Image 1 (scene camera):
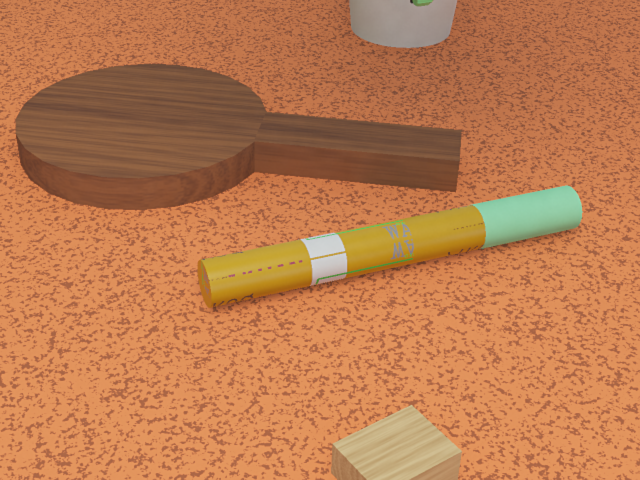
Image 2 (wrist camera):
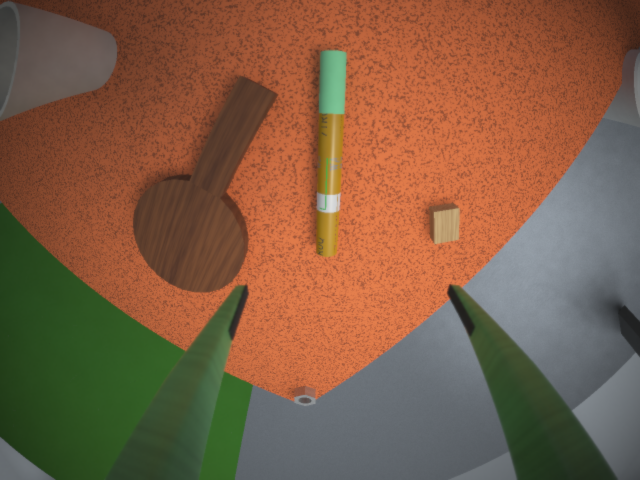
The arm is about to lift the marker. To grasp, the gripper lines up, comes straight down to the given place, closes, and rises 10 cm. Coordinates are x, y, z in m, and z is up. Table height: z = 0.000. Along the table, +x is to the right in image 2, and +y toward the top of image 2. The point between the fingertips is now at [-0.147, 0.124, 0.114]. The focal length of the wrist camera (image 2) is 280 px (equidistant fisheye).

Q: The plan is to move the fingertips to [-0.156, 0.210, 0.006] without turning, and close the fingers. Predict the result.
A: It's held firmly, and lifts cleanly.

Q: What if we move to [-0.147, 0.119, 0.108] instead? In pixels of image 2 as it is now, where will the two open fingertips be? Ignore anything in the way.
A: [253, 292] and [439, 291]

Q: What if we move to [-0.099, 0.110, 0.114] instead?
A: [379, 318] and [527, 306]
